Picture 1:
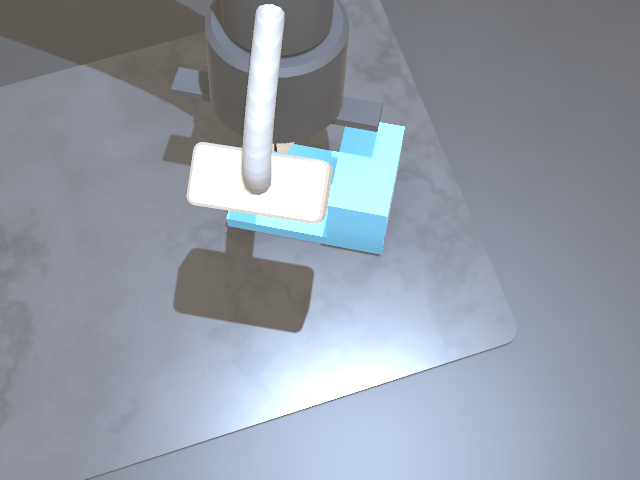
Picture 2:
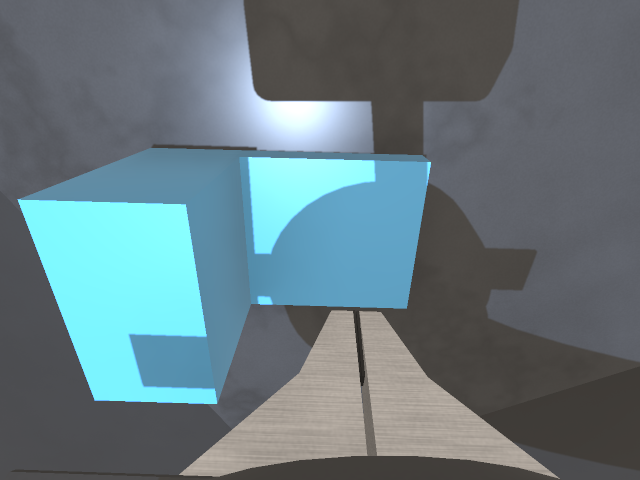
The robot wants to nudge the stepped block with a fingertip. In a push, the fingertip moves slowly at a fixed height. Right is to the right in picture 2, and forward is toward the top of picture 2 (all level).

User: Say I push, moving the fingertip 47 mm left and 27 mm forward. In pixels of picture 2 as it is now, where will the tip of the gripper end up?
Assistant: [170, 225]

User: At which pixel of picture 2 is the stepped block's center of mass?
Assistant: [225, 252]

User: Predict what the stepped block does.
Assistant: It slides, and turns counterclockwise by about 15° (seen from above).
